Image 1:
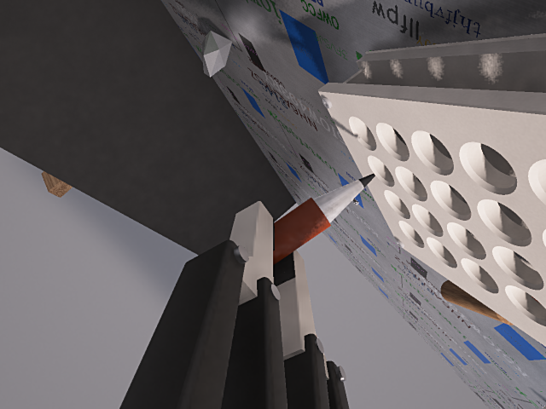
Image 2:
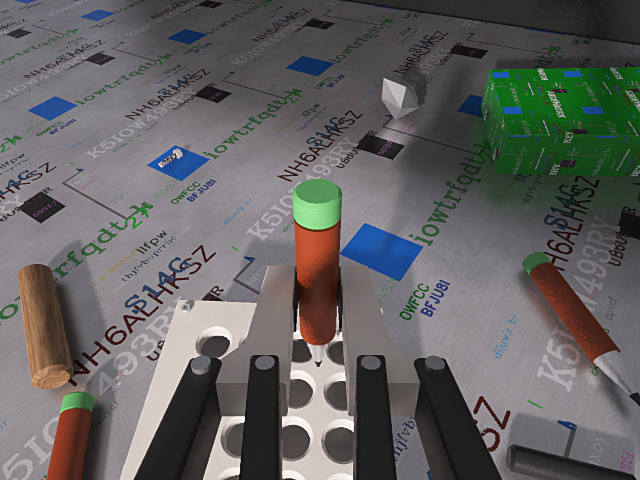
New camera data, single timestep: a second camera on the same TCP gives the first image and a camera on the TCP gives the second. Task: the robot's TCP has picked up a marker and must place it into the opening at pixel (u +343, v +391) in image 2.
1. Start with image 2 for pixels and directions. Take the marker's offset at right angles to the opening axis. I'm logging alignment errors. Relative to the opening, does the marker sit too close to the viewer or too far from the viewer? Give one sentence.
It sits too far from the viewer.
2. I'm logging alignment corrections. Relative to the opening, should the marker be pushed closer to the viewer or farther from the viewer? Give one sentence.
It should be pushed closer to the viewer.
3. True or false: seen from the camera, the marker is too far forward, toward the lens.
False
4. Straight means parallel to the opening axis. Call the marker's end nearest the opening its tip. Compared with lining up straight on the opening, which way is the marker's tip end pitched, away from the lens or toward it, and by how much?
Toward the lens, 6°
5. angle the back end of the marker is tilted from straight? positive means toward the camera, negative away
-6°
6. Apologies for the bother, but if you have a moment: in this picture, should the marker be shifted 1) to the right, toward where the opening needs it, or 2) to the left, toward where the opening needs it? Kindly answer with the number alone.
1
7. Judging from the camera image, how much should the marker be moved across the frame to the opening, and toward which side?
11.0 mm toward the right
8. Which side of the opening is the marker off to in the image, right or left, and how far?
Left, 11.0 mm
